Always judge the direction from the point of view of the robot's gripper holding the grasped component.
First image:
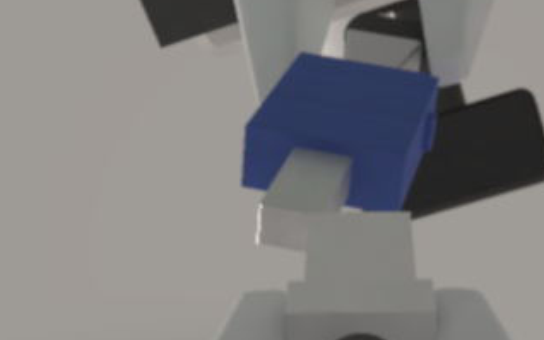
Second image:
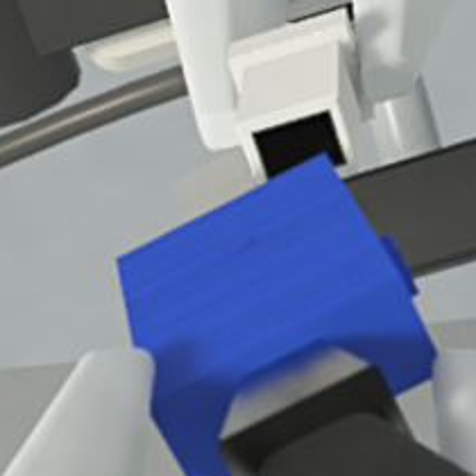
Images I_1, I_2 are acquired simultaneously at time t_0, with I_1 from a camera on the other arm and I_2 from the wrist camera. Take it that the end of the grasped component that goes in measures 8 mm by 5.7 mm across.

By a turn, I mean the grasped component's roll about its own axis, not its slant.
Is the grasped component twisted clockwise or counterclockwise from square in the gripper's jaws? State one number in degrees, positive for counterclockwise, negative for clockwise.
25
